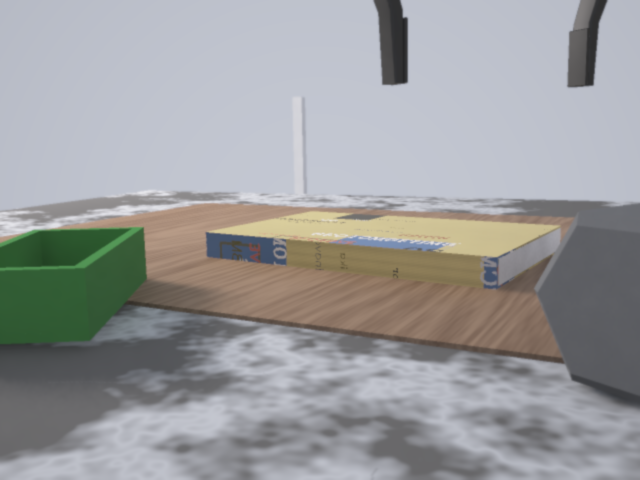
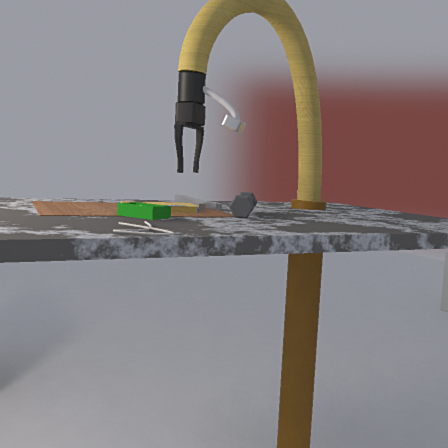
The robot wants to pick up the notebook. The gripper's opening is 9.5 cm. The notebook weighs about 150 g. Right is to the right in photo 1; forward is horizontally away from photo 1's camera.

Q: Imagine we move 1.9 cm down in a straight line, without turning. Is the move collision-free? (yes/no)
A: yes
